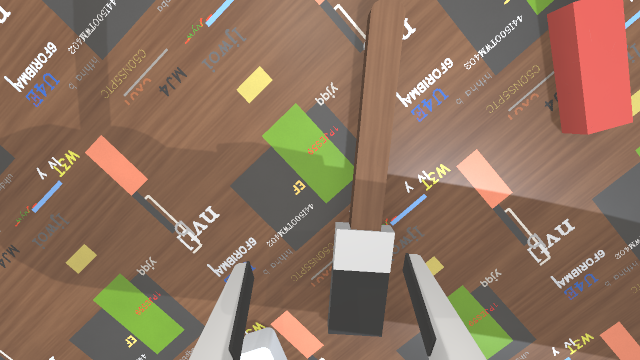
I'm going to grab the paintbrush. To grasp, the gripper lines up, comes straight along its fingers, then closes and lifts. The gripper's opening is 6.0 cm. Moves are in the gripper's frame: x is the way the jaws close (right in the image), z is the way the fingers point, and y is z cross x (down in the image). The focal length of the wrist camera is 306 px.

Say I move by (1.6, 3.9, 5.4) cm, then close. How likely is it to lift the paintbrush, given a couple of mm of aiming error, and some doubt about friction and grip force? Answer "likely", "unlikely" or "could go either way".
likely

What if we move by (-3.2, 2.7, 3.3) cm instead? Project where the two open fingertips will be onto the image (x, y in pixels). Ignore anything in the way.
(211, 254) and (323, 248)

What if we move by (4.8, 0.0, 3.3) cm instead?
(362, 206) and (487, 200)

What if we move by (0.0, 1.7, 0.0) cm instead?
(259, 294) and (399, 287)

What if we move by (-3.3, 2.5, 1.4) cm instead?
(198, 282) and (322, 276)

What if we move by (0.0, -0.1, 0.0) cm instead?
(251, 268) and (404, 260)

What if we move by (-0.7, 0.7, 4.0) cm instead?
(253, 214) and (369, 208)

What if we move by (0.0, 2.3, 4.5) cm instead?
(272, 228) and (379, 222)

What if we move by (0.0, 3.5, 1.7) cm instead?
(269, 285) and (387, 279)
